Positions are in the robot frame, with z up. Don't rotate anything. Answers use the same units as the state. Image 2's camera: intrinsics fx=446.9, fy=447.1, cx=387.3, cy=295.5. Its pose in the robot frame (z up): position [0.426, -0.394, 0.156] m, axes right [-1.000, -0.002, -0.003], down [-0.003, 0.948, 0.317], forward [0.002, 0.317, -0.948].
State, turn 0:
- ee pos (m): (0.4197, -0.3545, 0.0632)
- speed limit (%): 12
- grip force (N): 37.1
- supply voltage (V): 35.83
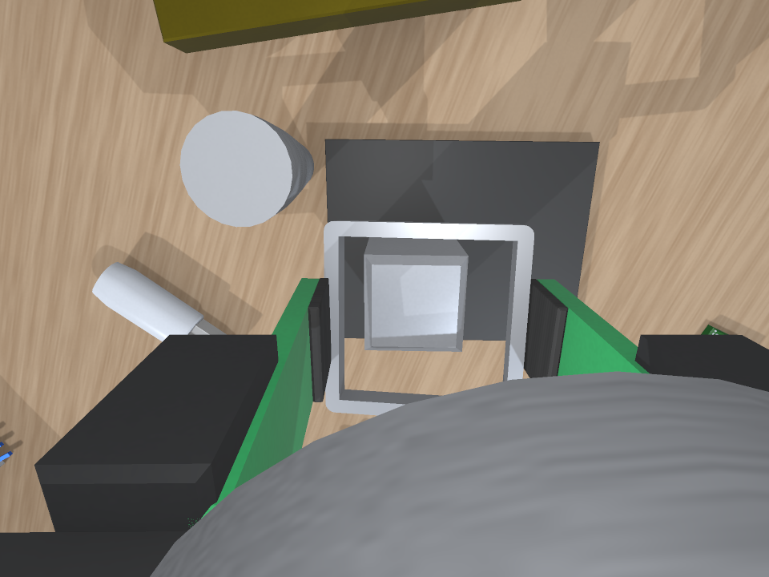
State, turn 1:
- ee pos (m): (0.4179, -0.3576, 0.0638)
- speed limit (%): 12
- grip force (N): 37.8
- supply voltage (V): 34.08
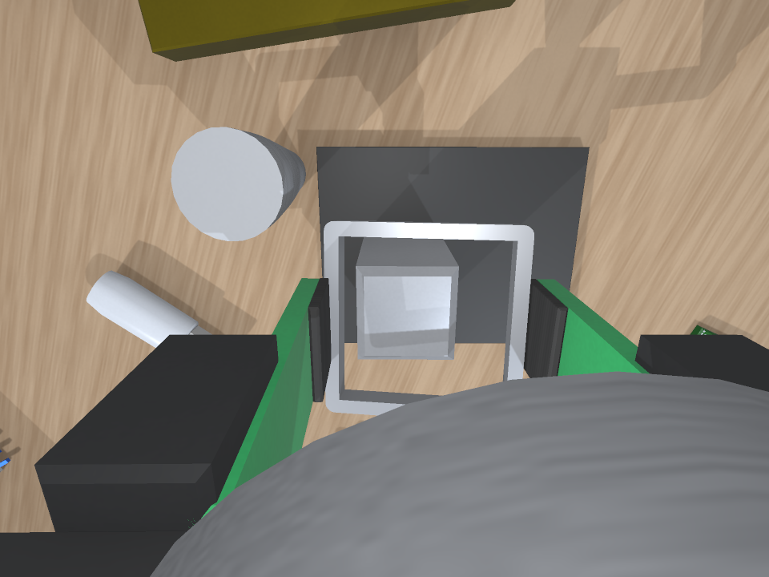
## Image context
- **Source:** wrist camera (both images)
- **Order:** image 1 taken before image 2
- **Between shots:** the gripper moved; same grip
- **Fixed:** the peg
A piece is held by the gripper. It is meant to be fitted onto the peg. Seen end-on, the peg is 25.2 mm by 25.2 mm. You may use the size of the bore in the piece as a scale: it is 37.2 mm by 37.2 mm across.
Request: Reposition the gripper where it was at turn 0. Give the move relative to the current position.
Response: (0.0018, 0.0031, -0.0006)
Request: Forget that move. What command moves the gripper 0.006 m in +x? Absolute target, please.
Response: (0.4239, -0.3576, 0.0638)
